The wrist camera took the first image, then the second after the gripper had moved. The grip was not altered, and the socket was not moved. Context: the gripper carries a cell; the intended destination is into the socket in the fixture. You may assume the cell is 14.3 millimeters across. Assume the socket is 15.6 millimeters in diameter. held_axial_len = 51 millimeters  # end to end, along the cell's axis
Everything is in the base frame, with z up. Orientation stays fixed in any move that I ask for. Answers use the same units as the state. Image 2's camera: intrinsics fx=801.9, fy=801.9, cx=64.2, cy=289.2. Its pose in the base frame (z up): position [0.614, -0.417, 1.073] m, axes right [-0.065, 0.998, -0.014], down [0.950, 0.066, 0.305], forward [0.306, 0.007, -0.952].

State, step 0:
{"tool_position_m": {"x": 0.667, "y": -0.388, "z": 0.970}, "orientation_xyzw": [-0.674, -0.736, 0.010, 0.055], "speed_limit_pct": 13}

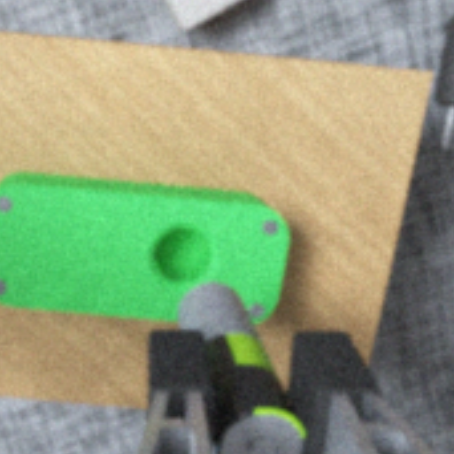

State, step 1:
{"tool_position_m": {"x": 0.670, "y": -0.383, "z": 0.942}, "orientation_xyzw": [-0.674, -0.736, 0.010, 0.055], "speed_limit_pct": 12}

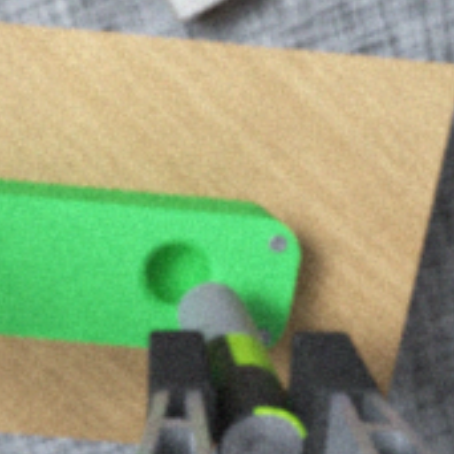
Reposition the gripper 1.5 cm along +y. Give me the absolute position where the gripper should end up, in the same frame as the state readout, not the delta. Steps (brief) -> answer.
Now at {"x": 0.670, "y": -0.383, "z": 0.942}
Move by {"x": 0.000, "y": 0.015, "z": 0.000}
x: 0.670 + 0.000 = 0.670
y: -0.383 + 0.015 = -0.368
z: 0.942 + 0.000 = 0.942
So: {"x": 0.670, "y": -0.368, "z": 0.942}

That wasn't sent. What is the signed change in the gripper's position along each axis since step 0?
{"x": 0.003, "y": 0.005, "z": -0.028}

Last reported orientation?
[-0.674, -0.736, 0.010, 0.055]
